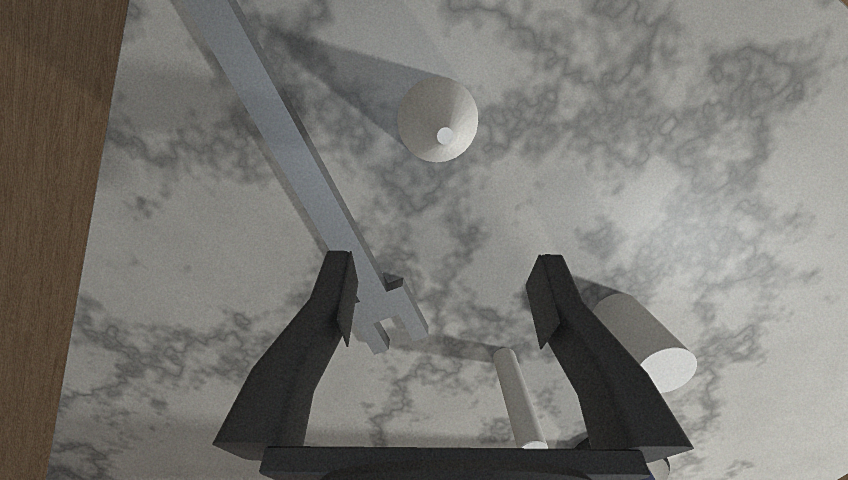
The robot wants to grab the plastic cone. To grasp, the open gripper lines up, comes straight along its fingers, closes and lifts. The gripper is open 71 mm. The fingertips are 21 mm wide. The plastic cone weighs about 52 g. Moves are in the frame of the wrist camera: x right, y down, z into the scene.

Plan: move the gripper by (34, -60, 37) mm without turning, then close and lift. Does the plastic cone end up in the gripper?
No.

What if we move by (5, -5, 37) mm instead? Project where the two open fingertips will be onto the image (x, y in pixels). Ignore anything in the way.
(379, 252) and (517, 254)

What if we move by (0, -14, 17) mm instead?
(363, 232) and (519, 235)
